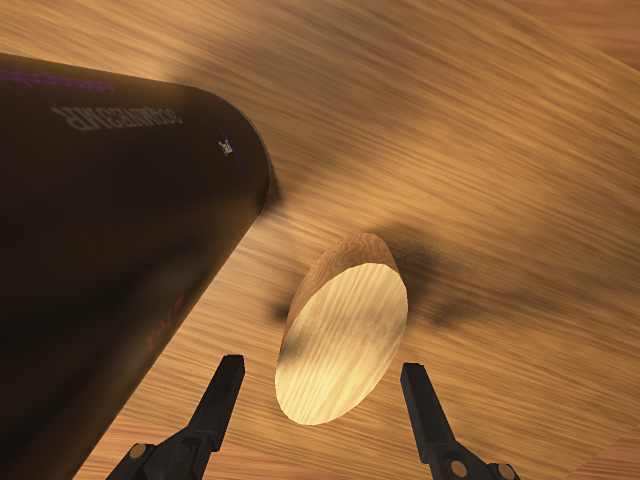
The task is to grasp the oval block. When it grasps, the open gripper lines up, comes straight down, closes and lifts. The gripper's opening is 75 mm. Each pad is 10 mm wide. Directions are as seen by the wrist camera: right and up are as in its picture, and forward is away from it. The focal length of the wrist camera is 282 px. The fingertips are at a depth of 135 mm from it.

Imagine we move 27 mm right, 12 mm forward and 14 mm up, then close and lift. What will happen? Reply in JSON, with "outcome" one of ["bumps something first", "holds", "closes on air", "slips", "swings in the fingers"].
{"outcome": "bumps something first"}
